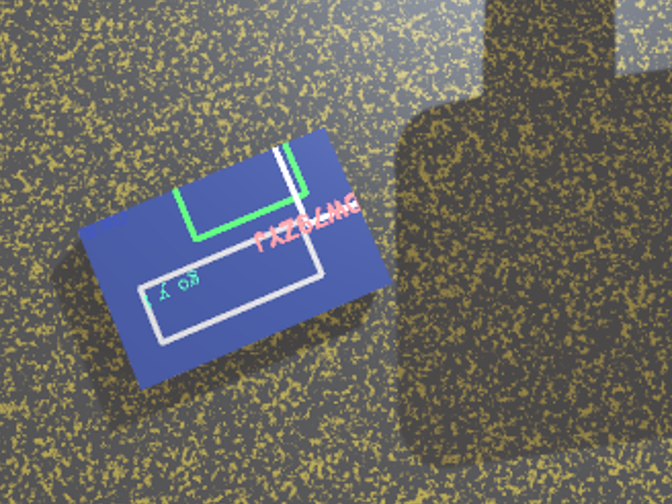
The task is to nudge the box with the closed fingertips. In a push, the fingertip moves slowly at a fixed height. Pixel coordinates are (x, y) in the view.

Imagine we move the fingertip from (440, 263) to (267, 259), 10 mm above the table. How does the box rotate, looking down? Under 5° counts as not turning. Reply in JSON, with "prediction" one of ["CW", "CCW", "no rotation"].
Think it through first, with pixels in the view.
In the view, it goes mostly left.
The center of mass is at (234, 257).
The push's line passes through the center of mass.
Pushing left, through the center of mass, slides it with almost no turn.
Answer: {"prediction": "no rotation"}
